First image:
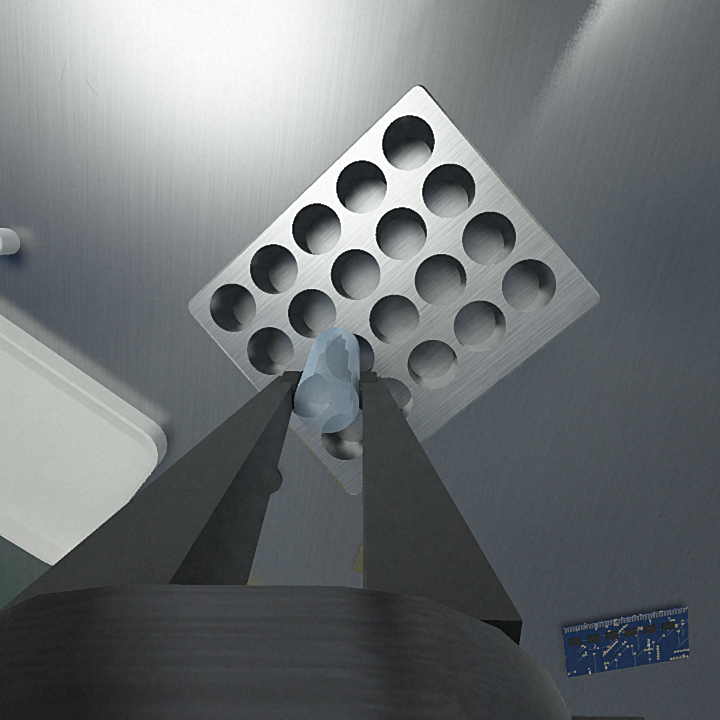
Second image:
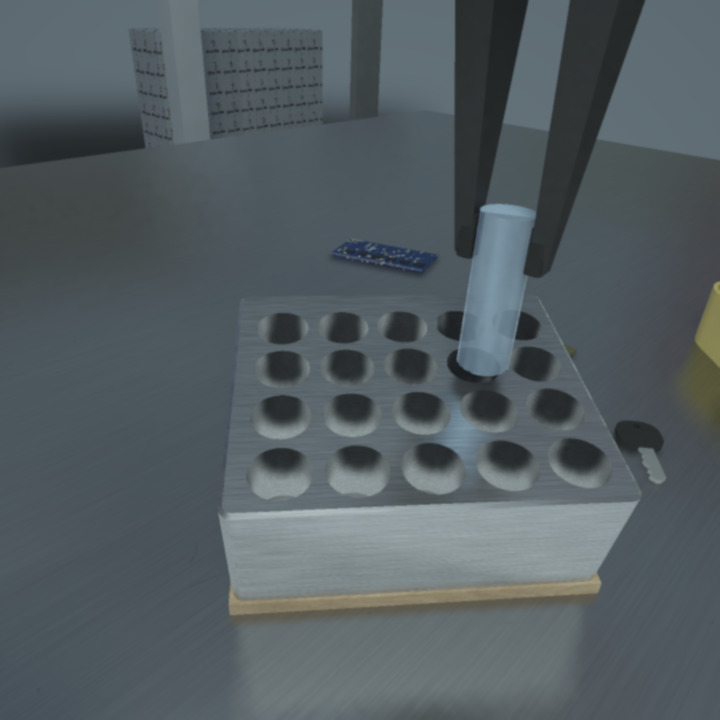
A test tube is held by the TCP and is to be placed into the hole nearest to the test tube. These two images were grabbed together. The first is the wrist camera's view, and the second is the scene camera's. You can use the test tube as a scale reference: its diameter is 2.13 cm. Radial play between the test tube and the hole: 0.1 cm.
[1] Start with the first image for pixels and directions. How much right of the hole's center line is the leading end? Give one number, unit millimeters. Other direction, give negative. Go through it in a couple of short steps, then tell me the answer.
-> Leading end at [336, 349], hole at [350, 357]
Gap along the axis ≈ 6.6 mm
Pushed straight in, it lands at [338, 347]
Its miss has a component of 11.4 px left
Scale that way ≈ 2.1 px/mm
Offset = 11.4 / 2.1 = 5.4 mm
=> -5.4

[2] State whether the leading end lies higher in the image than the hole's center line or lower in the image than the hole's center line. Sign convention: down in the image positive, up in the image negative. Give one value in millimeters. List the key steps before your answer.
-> Leading end at [336, 349], hole at [350, 357]
Gap along the axis ≈ 6.6 mm
Pushed straight in, it lands at [338, 347]
Its miss has a component of 10.1 px up in the image
Scale that way ≈ 2.11 px/mm
Offset = 10.1 / 2.11 = 4.8 mm
=> -4.8

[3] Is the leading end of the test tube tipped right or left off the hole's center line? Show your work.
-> Leading end at [336, 349]
50 mm back along its center line: [329, 388]
If it were straight, that would be at [312, 364]
The difference has a component of 15.9 px right
At about 2.79 px/mm, that's 15.9 / 2.79 = 5.7 mm
Its tail end leans asin(5.7 / 50) = 7° that way, so its leading end points left
=> left

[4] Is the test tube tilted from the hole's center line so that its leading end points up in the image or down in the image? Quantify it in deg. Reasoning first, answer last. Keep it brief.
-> Leading end at [336, 349]
50 mm back along its center line: [329, 388]
If it were straight, that would be at [312, 364]
The difference has a component of 23.8 px down in the image
At about 2.8 px/mm, that's 23.8 / 2.8 = 8.5 mm
Its tail end leans asin(8.5 / 50) = 10° that way, so its leading end points up in the image
=> 10° up
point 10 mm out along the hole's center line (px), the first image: [346, 360]
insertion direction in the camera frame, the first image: [0.12, -0.13, 0.98]
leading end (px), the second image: [482, 364]
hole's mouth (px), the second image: [473, 364]
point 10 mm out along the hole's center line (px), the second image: [477, 346]
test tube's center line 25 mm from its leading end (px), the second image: [492, 309]
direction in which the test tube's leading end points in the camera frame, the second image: [-0.06, 0.87, 0.49]
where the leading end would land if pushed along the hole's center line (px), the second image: [479, 375]

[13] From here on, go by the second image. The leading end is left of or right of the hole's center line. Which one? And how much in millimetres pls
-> 3.6 mm right
